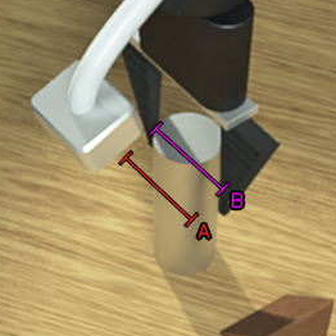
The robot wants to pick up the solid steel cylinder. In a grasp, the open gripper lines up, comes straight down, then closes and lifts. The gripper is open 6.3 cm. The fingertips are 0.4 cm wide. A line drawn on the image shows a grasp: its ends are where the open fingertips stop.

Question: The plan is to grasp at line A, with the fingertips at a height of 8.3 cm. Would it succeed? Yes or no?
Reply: No
